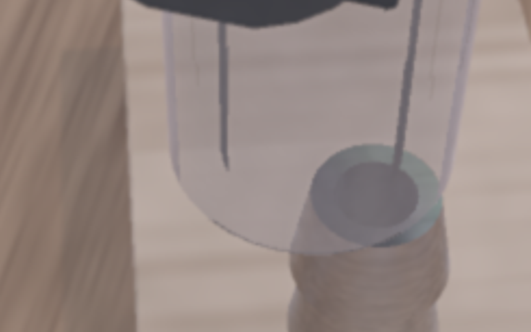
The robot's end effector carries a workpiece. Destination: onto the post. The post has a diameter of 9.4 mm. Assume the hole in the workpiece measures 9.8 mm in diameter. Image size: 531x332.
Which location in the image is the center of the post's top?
(376, 194)
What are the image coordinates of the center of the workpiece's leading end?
(311, 142)
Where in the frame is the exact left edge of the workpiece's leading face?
(170, 131)
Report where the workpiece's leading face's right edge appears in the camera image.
(454, 154)
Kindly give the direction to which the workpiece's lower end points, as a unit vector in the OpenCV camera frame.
[-0.01, 0.67, 0.74]
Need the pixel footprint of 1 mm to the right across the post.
18.2
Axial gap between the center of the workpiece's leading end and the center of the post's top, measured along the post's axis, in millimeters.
3.9 mm
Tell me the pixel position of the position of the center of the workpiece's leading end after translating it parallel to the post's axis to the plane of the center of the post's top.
(309, 189)
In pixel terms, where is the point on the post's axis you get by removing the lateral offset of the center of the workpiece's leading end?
(381, 147)
